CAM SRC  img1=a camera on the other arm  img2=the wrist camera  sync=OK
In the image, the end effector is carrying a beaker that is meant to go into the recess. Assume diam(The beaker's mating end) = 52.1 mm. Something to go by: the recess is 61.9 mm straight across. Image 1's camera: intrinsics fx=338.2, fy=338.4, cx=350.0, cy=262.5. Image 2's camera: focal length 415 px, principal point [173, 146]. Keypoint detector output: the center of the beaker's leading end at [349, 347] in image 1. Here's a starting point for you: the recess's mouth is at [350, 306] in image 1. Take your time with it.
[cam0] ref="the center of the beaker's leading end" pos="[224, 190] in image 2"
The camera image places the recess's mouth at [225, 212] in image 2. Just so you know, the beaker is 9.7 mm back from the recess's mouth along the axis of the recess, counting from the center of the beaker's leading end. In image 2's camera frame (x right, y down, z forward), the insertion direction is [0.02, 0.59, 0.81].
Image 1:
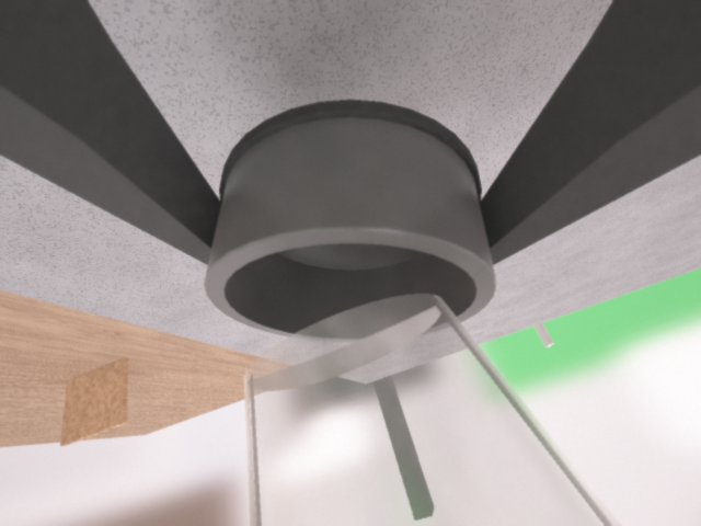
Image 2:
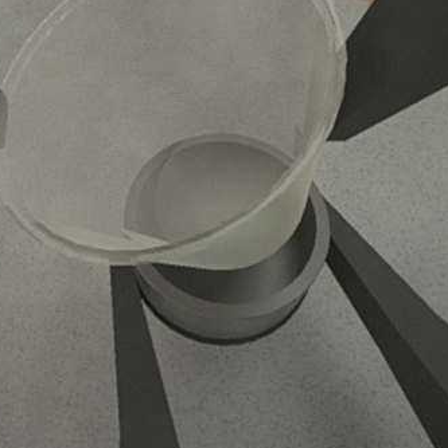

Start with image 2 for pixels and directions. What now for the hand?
Swing the beaker's rear end 17.6° to the right and 11.4° away from the viewer, pivoting on its leading end. Then slide it straight in.
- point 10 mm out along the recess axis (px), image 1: [350, 344]
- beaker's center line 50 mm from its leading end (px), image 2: [170, 112]
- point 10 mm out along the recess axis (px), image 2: [227, 198]
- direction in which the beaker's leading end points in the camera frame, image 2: [0.35, 0.45, 0.82]
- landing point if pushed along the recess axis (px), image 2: [222, 203]
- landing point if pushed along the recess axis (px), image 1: [349, 310]
